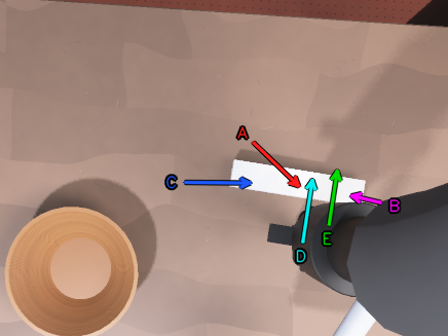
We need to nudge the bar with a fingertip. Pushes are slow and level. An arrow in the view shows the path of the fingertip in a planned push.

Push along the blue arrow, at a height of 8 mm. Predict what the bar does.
It slides along with almost no turn.

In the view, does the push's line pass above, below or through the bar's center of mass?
Through it

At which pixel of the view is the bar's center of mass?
(296, 183)

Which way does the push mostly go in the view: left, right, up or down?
right
